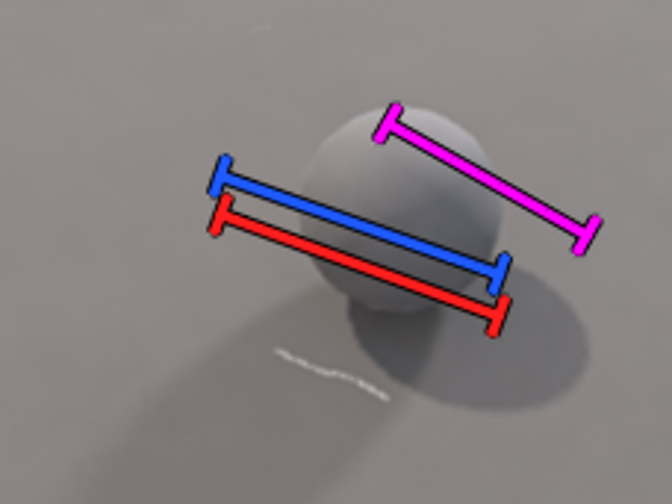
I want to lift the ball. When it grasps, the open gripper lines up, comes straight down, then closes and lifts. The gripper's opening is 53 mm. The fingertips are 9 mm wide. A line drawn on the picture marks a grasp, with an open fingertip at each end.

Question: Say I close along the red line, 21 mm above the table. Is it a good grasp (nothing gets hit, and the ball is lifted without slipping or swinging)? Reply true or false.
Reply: false
